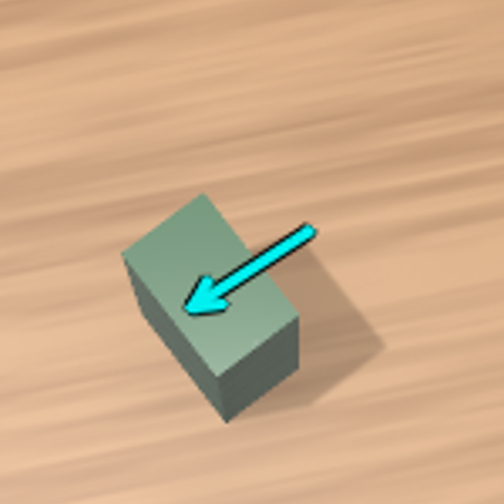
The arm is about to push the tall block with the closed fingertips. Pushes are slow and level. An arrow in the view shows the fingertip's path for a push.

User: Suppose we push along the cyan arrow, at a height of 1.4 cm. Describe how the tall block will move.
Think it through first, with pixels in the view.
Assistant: The push goes from [308, 231] to [192, 307].
In the view, it goes mostly left.
The center of mass is at [215, 314]. Projected to the push's height, it's at [218, 329].
The push's line passes above the center of mass.
Pushing left, above the center of mass, turns it counterclockwise.
Answer: It slides, and turns counterclockwise by about 40° (seen from above).
